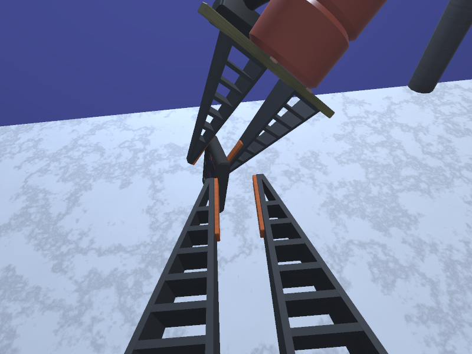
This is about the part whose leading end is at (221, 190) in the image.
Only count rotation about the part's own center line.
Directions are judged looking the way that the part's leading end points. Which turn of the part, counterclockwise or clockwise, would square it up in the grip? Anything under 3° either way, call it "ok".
counterclockwise
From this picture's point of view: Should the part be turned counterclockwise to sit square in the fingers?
no
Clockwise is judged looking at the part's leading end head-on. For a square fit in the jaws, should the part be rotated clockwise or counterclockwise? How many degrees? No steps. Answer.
clockwise, 30°
